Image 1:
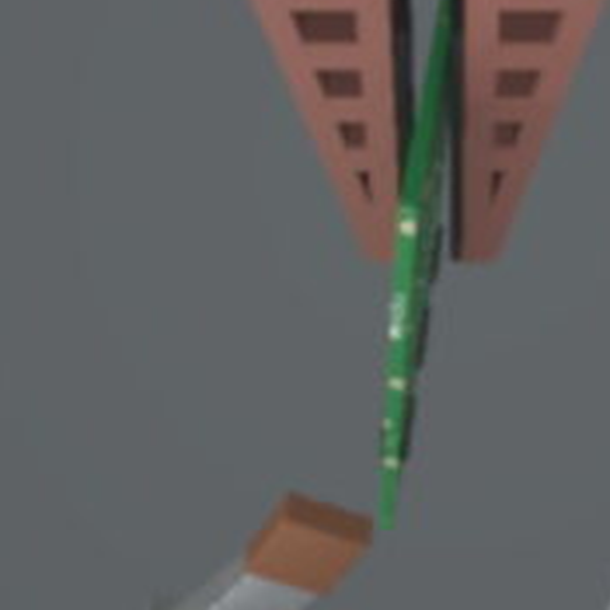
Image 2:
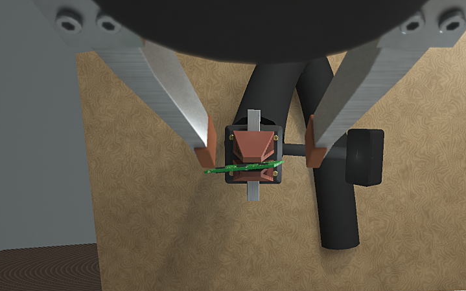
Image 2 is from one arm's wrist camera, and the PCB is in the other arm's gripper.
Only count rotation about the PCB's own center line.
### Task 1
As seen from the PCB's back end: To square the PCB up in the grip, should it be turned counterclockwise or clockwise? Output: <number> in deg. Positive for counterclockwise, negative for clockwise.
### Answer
+7.0
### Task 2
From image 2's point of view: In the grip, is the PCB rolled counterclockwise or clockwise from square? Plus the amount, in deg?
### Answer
Counterclockwise, 7.0 deg
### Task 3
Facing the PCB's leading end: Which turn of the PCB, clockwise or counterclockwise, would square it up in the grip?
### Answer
Clockwise
